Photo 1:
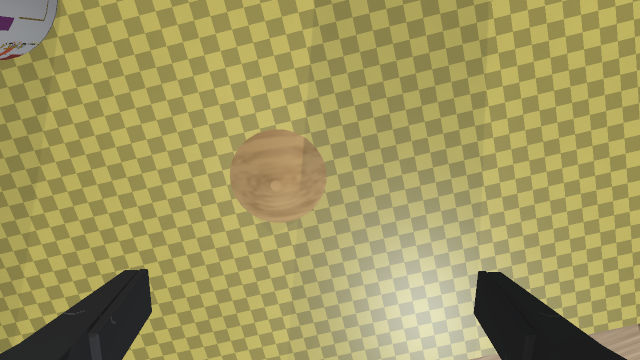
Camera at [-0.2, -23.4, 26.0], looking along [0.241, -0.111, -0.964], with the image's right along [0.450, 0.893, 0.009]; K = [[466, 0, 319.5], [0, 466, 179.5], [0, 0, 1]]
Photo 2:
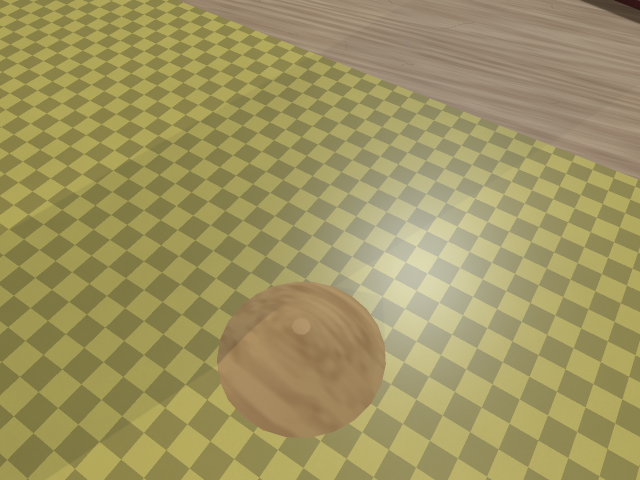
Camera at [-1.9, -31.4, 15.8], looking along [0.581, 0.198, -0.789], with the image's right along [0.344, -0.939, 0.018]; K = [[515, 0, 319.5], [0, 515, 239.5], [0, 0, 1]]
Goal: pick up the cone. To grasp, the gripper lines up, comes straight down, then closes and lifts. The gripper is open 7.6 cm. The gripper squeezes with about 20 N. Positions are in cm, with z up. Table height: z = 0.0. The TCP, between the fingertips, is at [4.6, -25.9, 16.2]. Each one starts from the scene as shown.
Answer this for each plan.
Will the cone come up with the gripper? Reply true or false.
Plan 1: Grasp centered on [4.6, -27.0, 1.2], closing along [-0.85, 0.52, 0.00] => false
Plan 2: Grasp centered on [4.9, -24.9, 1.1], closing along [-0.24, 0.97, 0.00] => false
